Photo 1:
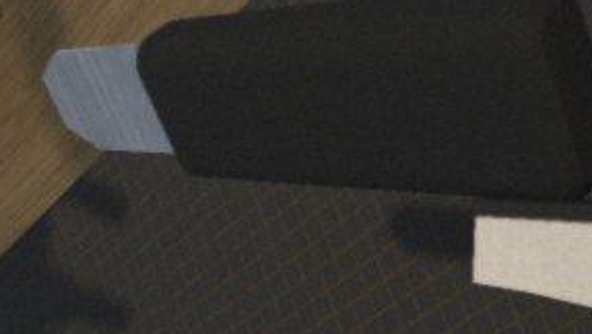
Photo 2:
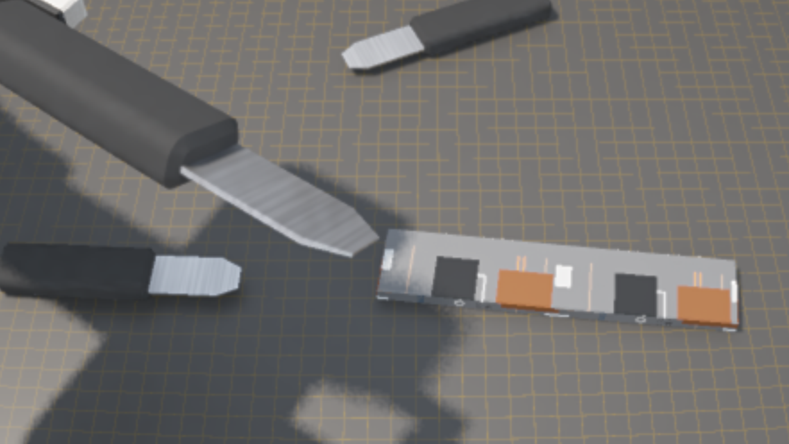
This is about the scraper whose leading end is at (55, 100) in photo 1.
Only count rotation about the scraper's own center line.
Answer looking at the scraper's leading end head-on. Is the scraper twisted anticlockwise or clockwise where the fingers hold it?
clockwise
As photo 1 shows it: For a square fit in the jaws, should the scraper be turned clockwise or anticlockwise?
clockwise
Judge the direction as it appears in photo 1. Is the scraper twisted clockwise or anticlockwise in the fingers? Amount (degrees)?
31° anticlockwise
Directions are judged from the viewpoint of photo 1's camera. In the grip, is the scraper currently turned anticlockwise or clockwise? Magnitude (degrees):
31° anticlockwise
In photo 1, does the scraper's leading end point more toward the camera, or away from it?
away
